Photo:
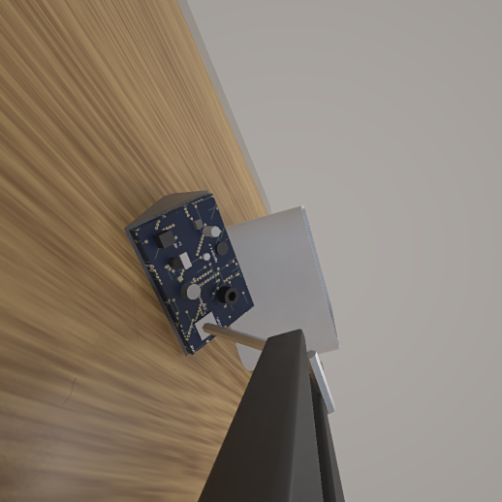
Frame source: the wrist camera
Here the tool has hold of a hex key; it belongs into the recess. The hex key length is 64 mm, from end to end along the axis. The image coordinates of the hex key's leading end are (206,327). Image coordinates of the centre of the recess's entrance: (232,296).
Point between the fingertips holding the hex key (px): (294,359)
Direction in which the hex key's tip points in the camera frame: [-0.72, -0.03, 0.70]
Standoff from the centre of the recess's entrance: 8.4 mm
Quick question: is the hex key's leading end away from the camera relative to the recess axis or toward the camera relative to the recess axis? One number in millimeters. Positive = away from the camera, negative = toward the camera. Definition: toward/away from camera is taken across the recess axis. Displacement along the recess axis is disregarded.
-15.5
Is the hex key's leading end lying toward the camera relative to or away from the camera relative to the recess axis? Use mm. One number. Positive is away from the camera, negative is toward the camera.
-15.5
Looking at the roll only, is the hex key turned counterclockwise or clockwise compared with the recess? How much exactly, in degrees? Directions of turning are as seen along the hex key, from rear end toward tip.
Unclear from this view: probably between 25° clockwise and 8° counterclockwise. A closer look or another angle would help.
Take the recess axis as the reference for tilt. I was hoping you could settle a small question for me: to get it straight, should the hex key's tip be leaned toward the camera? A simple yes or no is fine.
Yes
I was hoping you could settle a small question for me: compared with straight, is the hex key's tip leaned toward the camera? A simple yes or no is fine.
No
